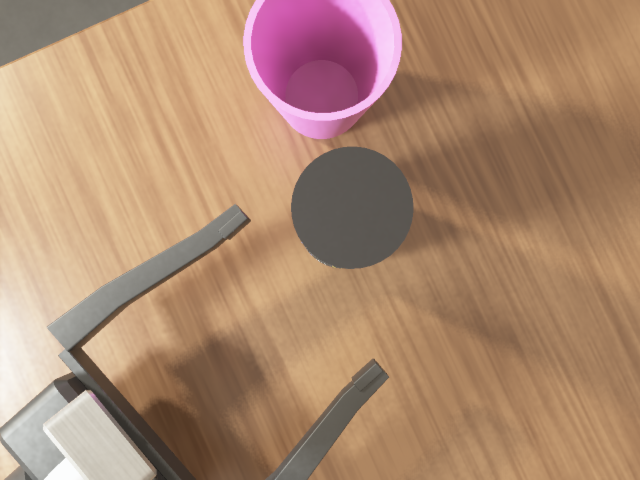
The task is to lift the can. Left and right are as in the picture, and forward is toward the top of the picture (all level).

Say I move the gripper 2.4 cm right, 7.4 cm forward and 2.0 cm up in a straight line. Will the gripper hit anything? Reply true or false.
true
